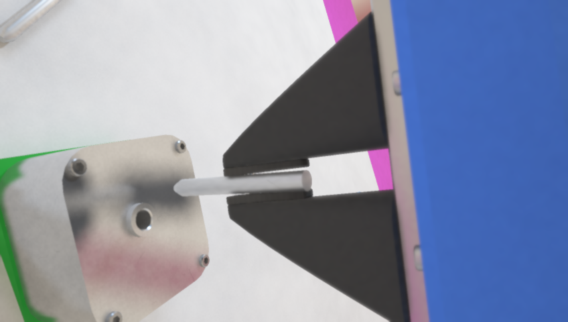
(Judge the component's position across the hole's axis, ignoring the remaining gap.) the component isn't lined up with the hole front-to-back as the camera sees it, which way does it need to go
forward, toward the camera
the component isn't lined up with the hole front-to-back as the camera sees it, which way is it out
back, away from the camera
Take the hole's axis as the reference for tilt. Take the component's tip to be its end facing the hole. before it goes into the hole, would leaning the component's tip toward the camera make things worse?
no
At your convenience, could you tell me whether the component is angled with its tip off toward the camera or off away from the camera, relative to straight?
Away
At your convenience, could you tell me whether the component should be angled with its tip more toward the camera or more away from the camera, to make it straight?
Toward
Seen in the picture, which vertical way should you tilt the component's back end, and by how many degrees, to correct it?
Up, 2.2°
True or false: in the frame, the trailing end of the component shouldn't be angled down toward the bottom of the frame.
True
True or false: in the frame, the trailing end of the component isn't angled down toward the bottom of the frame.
False
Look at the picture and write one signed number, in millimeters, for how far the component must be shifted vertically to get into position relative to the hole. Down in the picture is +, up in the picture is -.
+9 mm
